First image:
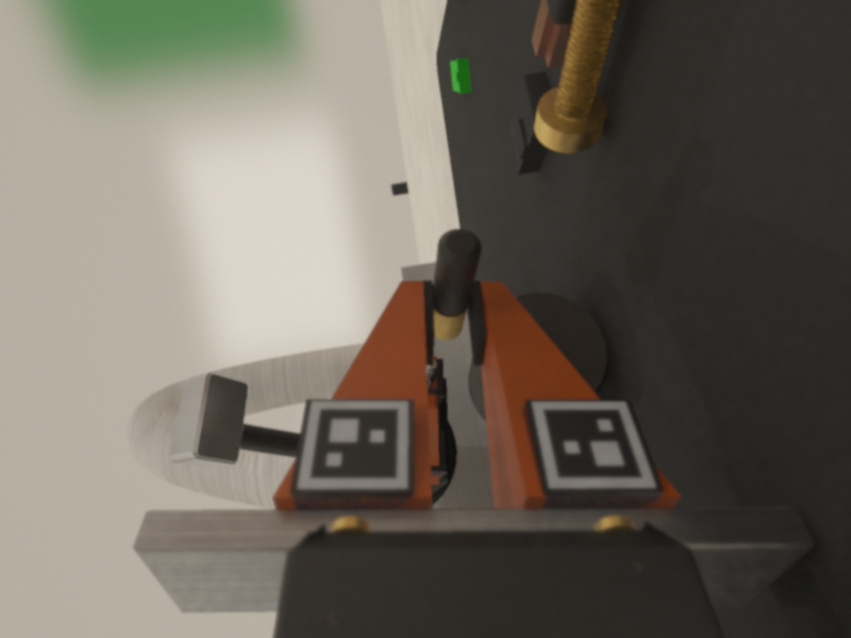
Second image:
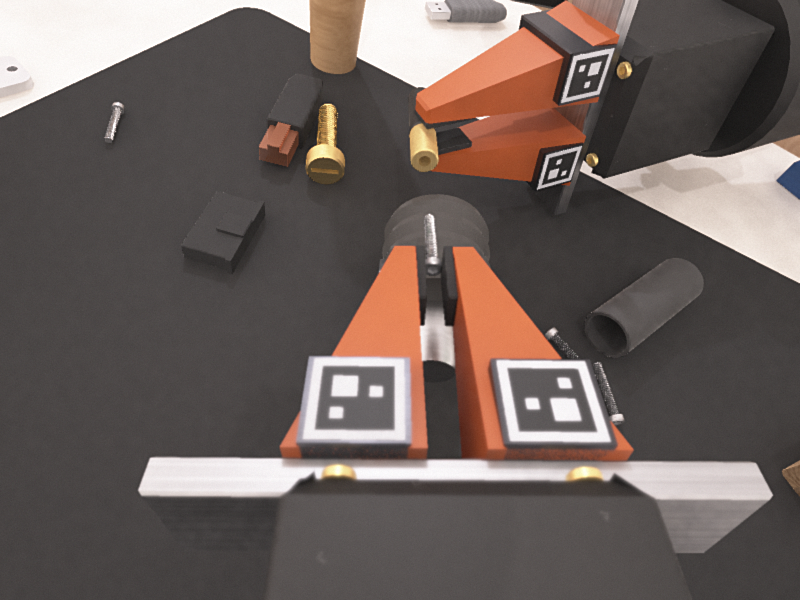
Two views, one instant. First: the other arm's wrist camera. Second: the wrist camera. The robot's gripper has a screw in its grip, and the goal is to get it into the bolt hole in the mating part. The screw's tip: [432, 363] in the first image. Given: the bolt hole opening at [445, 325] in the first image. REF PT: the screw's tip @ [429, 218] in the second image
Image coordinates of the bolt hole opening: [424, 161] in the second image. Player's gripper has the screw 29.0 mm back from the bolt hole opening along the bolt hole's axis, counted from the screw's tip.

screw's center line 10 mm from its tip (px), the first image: [427, 373]
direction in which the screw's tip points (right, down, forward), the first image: [0.13, -0.40, -0.90]
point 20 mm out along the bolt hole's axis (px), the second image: [427, 202]
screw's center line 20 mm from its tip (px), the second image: [432, 266]
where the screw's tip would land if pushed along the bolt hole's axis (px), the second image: [424, 155]
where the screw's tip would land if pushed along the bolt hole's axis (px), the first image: [437, 325]

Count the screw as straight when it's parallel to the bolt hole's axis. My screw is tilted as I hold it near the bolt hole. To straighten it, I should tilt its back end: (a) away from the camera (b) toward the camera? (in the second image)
a

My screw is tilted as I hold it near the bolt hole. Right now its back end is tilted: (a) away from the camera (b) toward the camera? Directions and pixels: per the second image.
b

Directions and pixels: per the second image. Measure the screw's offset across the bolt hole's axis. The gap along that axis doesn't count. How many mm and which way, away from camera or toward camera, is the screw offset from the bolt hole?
2.0 mm toward the camera.

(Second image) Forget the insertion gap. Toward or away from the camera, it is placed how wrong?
Too much toward the camera
